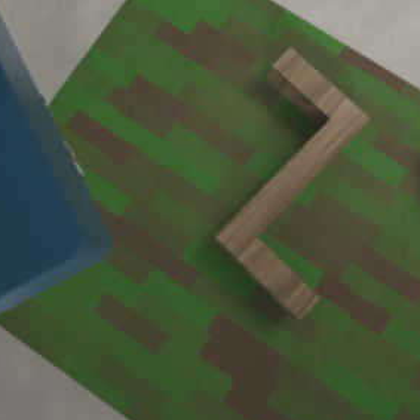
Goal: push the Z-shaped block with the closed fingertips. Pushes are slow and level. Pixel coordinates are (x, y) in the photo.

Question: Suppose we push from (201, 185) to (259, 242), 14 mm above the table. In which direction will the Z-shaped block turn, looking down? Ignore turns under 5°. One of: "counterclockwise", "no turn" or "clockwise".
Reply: counterclockwise
